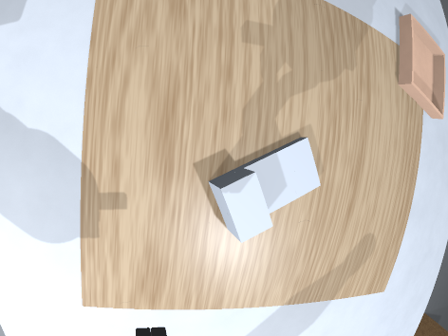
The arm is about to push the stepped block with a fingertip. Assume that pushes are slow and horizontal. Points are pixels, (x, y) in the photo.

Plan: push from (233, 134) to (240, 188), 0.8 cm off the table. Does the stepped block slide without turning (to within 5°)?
No.
